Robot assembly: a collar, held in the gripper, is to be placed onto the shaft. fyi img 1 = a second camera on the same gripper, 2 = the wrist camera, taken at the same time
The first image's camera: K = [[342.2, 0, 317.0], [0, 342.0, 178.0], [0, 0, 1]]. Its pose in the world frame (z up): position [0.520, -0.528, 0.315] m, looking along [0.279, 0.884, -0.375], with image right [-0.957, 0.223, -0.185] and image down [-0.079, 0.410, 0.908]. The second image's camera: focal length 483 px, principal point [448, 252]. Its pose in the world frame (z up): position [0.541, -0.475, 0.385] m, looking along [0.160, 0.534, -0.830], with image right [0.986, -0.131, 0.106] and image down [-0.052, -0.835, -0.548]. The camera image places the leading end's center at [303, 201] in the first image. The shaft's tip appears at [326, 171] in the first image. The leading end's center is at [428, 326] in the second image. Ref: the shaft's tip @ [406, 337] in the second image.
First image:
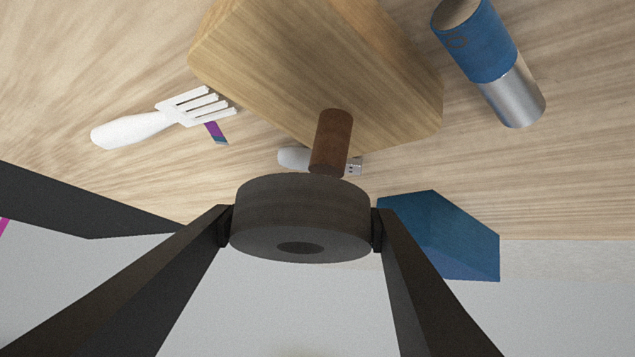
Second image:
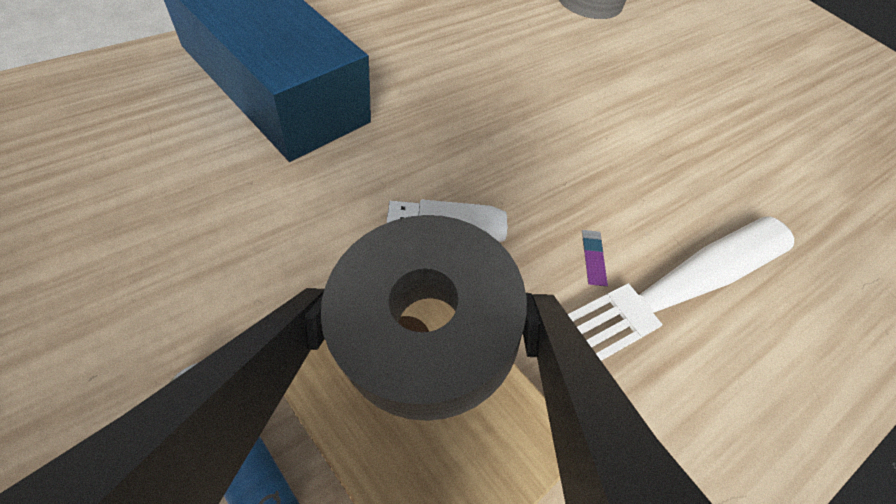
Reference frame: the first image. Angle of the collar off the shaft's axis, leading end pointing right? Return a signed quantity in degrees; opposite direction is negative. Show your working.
Leading end at [303, 201]
10 mm back along its center line: [301, 232]
If it were straight, that would be at [297, 232]
The difference has a component of 4.4 px right
At about 3.25 px/mm, that's 4.4 / 3.25 = 1.4 mm
Its back end leans asin(1.4 / 10) = 8° that way, so its leading end points left
Answer: -8
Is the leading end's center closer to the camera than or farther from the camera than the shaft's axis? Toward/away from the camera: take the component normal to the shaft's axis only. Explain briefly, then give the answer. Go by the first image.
The first image: leading end at [303, 201], shaft at [326, 171]
The second image: leading end at [428, 326], shaft at [406, 337]
Let g be the gap along the axis, d the offset away from the first image's camera, and s the offset to the right in the first image
s ≈ -5.2 mm
In the first image it looks 10.8 mm out along the axis: 0.92 g + 0.4 d + 0.01 s = 10.8
In the second image it looks 2.9 mm out along the axis: 0.4 g + 0.91 d + 0.13 s = 2.9
Solving: g = 12.5 mm, d = -1.6 mm
Answer: closer
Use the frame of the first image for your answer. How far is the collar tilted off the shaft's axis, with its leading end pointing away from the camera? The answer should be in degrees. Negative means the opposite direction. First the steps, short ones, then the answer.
If it were straight, the collar would be seen about 72° from end-on
It's seen about 68° from end-on
Its back end leans 72 - 68 = 4° closer to the camera, so its leading end points farther from the camera
Answer: 4
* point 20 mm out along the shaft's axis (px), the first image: [314, 229]
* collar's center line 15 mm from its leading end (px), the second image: [423, 299]
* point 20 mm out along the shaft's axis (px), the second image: [409, 301]
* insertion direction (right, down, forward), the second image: [-0.11, 0.55, 0.83]
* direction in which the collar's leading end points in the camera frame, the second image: [0.04, 0.51, 0.86]
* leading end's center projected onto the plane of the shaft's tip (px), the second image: [425, 347]
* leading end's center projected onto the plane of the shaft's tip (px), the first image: [311, 167]
